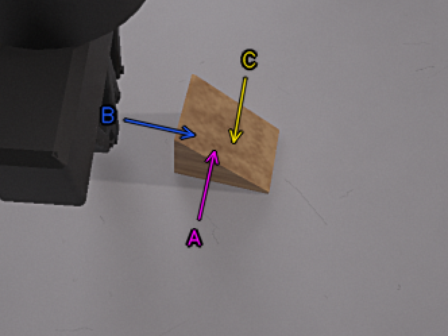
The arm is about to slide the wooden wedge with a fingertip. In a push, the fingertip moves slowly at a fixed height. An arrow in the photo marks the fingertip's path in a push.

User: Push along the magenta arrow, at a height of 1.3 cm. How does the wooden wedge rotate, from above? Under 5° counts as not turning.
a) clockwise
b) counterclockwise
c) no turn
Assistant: c
